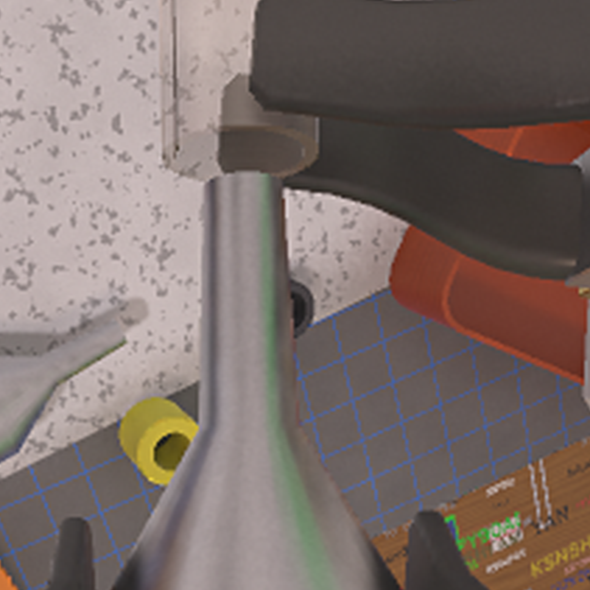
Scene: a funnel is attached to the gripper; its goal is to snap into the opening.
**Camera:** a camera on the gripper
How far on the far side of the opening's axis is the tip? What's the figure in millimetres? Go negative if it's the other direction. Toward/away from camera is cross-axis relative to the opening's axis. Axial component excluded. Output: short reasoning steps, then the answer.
Tip at [243, 186], opening at [240, 155]
Gap along the axis ≈ 7.3 mm
Pushed straight in, it lands at [241, 132]
Its miss has a component of 23.3 px closer to the camera
Scale that way ≈ 2.84 px/mm
Offset = 23.3 / 2.84 = 8.2 mm
=> -8.2
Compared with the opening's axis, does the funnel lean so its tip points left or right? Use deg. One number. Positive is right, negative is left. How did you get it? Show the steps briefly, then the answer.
Tip at [243, 186]
50 mm back along its center line: [252, 563]
If it were straight, that would be at [252, 563]
The difference has a component of 0.0 px left
At about 7.7 px/mm, that's 0.0 / 7.7 = 0.0 mm
Its rear end leans asin(0.0 / 50) = 0° that way
=> 0
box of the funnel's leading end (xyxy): [203, 171, 283, 200]
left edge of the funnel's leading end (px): [203, 188]
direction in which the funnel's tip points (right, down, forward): [-0.02, -1.00, 0.05]
